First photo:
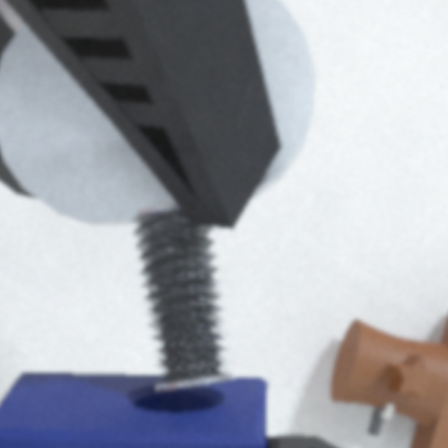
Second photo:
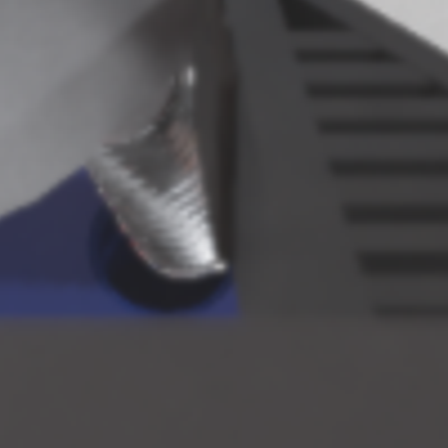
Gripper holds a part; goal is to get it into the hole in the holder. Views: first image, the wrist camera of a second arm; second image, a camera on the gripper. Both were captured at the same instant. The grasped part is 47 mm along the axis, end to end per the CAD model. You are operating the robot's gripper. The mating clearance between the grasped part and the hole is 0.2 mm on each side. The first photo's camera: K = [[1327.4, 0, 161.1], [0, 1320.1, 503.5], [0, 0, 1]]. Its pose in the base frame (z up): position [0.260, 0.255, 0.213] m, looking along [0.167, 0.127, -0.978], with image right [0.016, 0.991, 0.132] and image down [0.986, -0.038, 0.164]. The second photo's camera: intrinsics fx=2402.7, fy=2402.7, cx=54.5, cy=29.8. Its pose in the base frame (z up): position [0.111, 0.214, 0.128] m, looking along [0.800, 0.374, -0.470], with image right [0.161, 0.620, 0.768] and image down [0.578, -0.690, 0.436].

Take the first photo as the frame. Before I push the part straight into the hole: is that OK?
Not yet. Tilt the part's tail end 8° to the right and 17° nearer to the camera, pivoting on its leading end. Move the part 2.4 mm to the left and 0.6 mm further from the camera. Then push it straight in.
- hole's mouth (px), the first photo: [175, 397]
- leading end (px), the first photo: [195, 386]
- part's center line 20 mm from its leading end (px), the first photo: [171, 221]
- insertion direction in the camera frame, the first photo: [0.00, 0.93, 0.37]
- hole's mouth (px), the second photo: [165, 246]
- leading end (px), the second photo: [193, 224]
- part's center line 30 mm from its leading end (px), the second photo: [78, 18]
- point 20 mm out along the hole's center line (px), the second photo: [174, 139]
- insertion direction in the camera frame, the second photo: [0.01, 0.46, 0.89]
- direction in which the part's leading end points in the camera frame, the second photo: [0.31, 0.54, 0.79]
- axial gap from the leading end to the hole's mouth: 1.6 mm
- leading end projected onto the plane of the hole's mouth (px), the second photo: [192, 232]
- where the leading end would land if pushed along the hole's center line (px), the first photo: [195, 399]

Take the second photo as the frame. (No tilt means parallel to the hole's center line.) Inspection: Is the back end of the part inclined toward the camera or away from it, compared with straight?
The back end is inclined 5° away from the camera.

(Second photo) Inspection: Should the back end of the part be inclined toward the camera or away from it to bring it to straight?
The back end should be inclined 5° toward the camera.
